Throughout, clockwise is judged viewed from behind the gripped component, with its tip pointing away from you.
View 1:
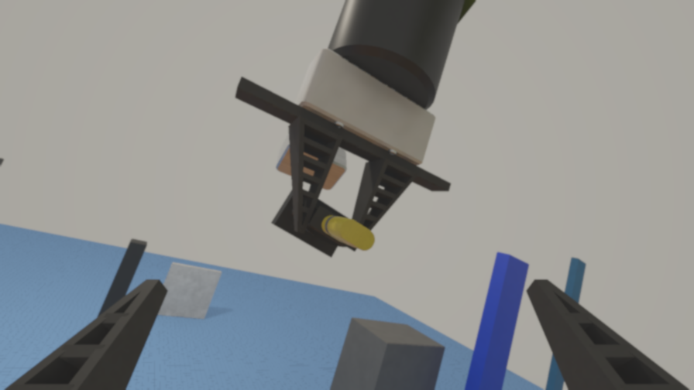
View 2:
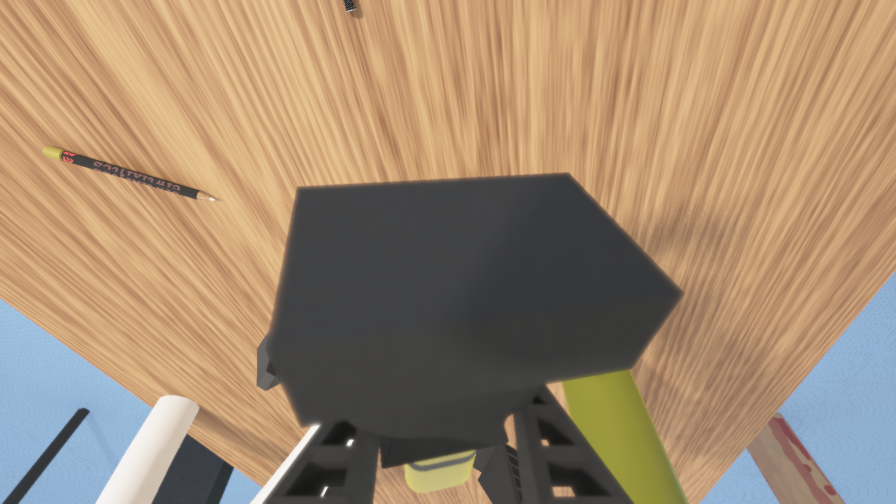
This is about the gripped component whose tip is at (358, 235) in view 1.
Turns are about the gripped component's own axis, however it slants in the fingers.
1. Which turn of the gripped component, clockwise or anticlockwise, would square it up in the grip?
clockwise
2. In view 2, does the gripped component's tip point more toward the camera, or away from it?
away
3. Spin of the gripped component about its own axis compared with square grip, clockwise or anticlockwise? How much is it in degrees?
12° anticlockwise
